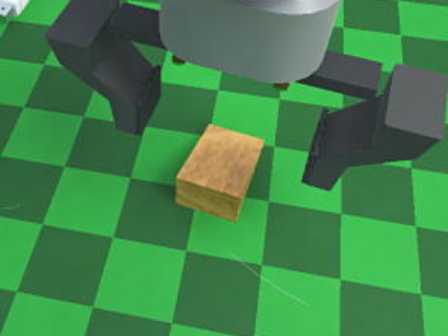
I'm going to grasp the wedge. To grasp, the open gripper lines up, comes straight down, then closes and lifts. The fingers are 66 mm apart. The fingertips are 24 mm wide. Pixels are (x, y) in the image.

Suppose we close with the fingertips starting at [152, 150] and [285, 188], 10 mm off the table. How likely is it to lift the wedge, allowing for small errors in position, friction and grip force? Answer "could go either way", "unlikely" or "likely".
likely
